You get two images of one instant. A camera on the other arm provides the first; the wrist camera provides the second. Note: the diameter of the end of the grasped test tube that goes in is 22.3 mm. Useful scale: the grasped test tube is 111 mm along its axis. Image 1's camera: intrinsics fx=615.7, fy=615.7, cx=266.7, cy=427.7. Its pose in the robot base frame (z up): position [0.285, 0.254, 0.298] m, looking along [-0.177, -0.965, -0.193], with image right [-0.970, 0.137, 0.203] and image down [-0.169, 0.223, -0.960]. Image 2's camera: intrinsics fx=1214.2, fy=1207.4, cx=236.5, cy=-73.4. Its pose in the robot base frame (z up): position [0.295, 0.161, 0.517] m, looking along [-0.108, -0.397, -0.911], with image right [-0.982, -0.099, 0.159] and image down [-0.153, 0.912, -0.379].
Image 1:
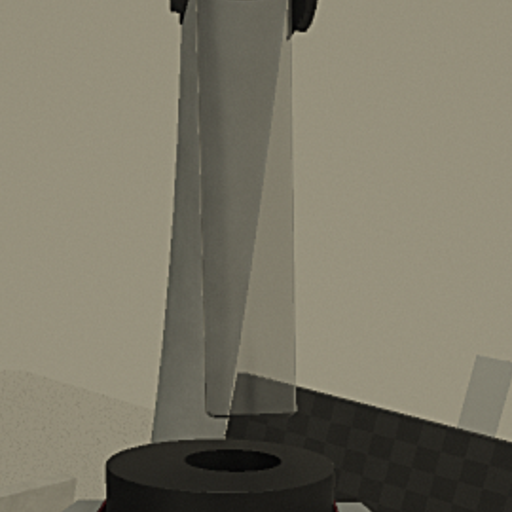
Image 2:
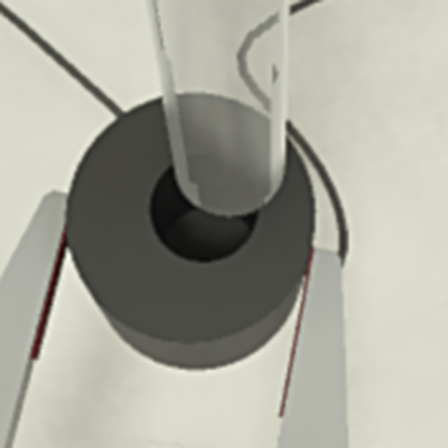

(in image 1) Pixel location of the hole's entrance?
(233, 459)
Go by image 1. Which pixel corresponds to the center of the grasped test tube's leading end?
(250, 416)
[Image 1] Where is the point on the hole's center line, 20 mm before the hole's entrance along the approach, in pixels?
(235, 374)
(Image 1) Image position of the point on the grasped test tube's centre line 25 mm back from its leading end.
(249, 312)
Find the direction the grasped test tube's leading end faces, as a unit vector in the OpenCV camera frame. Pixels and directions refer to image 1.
[0.02, 1.00, 0.07]
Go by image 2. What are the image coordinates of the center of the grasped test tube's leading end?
(230, 164)
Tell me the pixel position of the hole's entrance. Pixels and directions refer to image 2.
(204, 207)
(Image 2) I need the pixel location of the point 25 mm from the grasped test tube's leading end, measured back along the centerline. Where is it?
(226, 115)
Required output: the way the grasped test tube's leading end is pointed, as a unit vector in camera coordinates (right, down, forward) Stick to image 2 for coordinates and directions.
[0.02, 0.54, 0.84]
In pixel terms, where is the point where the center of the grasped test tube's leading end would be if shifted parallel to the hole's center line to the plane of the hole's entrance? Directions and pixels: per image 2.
(230, 176)
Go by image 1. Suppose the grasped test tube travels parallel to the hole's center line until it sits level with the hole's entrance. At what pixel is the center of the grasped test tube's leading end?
(249, 453)
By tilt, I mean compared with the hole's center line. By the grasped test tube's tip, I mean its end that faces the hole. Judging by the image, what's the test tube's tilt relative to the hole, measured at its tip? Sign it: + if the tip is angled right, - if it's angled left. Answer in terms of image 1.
3°
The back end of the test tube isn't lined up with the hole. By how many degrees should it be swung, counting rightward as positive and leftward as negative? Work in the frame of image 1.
+3°
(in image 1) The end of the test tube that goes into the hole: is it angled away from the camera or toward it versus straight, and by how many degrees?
Toward the camera, 6°
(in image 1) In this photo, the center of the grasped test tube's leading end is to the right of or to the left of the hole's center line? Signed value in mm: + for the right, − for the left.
+4.0
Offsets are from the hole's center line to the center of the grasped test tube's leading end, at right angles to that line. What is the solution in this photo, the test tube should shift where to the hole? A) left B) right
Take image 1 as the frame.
A
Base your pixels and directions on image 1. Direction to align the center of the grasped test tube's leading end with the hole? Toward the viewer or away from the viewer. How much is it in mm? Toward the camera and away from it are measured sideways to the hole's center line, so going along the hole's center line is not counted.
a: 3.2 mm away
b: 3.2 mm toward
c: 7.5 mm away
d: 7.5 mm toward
d
